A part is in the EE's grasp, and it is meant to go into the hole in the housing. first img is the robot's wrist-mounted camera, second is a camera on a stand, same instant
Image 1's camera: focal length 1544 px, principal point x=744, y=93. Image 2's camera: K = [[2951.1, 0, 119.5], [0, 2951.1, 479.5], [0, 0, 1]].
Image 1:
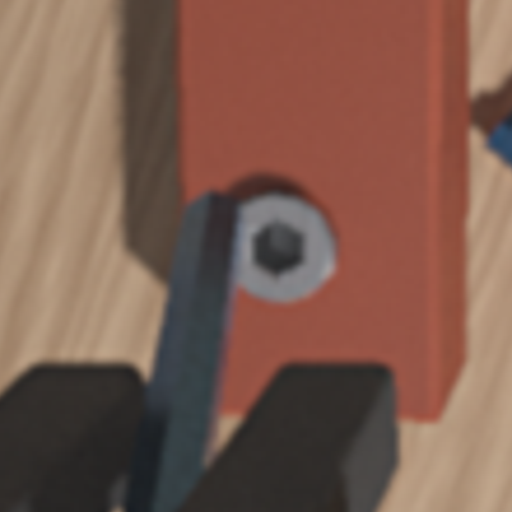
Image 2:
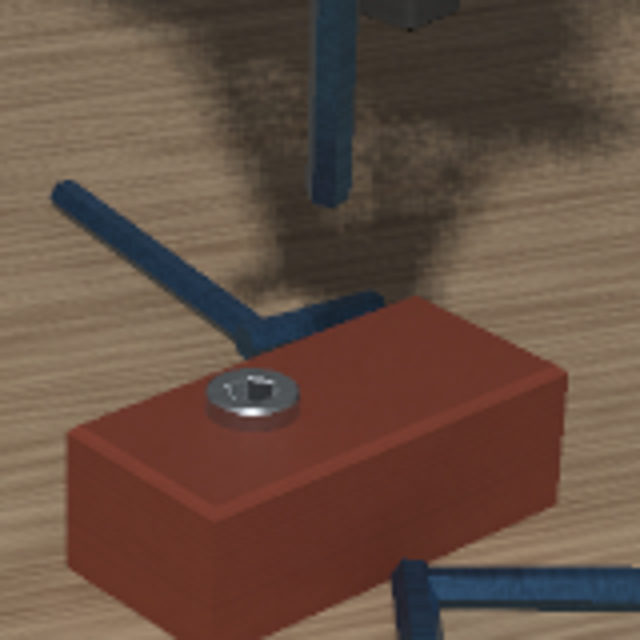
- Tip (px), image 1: x=215, y=214
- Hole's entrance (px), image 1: x=276, y=249
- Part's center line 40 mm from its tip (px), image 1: x=174, y=458
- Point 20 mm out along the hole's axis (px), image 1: x=222, y=302
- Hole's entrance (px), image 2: x=253, y=389
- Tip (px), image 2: x=328, y=195
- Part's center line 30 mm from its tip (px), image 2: x=333, y=20
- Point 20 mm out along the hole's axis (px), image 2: x=256, y=257
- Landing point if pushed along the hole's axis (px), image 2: x=321, y=369
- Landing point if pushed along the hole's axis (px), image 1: x=288, y=156
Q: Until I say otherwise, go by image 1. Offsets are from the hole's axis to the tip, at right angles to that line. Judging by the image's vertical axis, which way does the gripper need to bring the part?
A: Down
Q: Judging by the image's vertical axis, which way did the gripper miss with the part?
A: Up
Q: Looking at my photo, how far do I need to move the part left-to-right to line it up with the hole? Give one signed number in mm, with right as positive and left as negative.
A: -2.0 mm
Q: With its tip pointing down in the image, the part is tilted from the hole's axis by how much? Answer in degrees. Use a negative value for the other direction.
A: -13
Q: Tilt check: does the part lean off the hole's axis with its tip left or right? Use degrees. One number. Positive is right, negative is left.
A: -12
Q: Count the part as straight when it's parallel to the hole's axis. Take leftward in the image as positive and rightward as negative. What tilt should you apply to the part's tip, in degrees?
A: -12°
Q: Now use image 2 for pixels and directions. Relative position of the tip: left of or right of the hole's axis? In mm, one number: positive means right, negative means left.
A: 9.3
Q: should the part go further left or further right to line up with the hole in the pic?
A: further left
